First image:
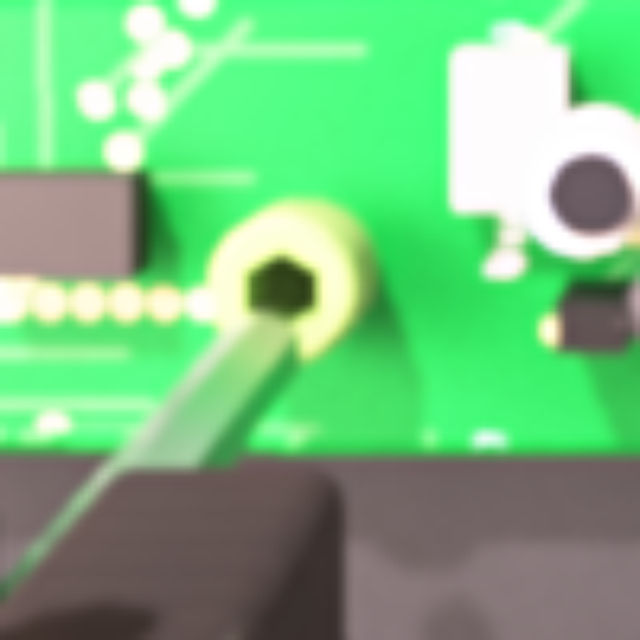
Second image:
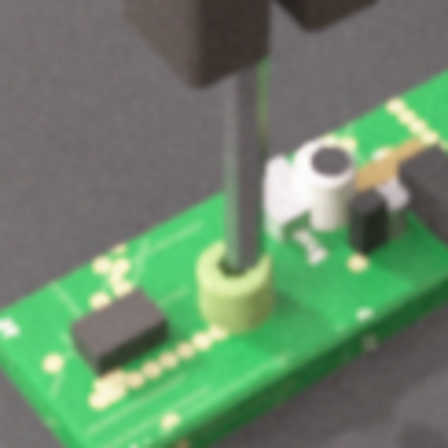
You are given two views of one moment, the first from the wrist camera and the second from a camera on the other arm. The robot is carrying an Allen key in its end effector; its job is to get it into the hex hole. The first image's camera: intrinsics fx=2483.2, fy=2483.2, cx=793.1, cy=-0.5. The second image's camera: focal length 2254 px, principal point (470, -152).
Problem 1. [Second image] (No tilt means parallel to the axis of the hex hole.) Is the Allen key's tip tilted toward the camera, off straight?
No.

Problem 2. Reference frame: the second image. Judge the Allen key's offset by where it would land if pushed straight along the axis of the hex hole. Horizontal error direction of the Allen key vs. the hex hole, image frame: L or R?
R

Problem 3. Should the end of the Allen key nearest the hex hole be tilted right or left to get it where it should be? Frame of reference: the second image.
right

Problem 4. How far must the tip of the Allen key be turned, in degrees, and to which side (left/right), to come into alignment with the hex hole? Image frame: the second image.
2.1 degrees, right

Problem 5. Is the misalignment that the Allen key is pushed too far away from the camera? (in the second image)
No
